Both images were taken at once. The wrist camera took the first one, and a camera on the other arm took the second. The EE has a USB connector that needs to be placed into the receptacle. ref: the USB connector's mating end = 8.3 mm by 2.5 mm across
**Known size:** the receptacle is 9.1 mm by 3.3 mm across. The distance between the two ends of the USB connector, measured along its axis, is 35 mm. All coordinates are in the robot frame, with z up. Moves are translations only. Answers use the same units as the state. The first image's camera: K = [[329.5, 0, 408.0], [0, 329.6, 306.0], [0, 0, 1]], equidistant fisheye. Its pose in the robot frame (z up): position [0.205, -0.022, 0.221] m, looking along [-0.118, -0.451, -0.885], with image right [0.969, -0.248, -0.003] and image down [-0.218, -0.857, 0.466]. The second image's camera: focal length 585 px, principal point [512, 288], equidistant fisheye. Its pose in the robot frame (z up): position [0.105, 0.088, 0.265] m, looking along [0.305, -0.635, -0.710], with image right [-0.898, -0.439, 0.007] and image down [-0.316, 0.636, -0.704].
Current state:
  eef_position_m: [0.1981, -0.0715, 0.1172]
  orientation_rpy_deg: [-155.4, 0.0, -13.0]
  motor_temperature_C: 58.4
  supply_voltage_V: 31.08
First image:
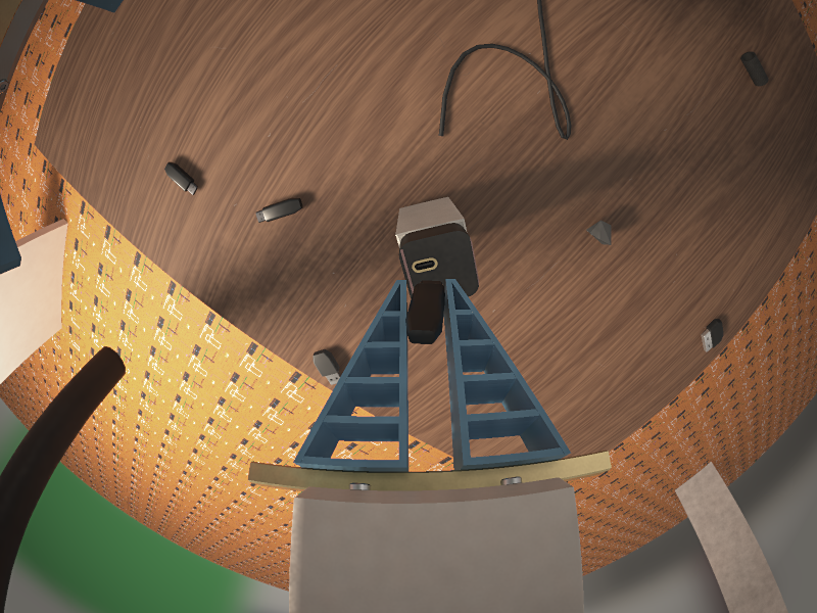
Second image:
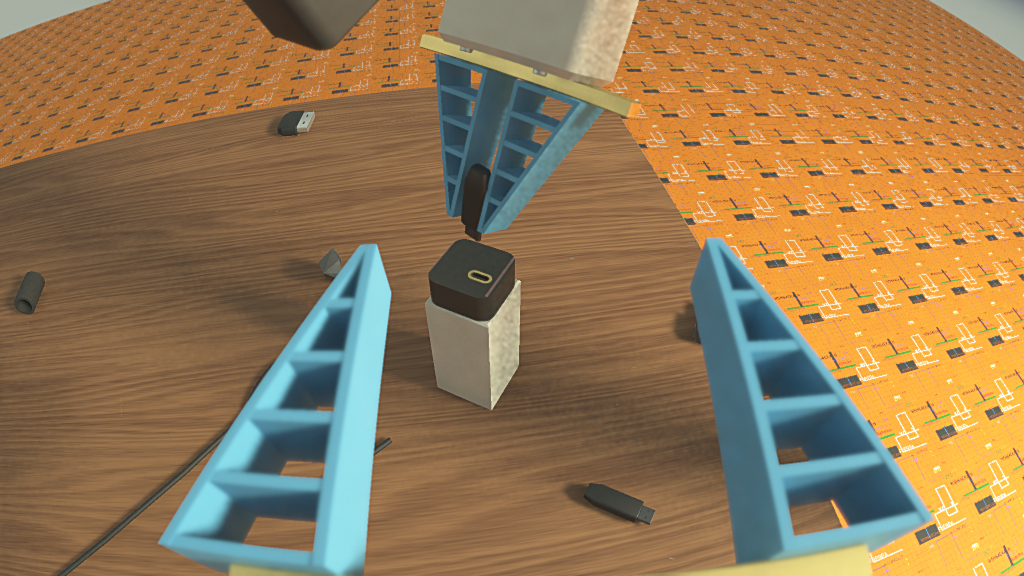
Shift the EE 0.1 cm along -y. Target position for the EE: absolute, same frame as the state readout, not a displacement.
[0.1981, -0.0725, 0.1172]
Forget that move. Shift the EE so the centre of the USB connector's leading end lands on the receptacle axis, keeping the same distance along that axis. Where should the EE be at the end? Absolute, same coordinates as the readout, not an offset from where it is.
[0.1963, -0.0728, 0.1172]
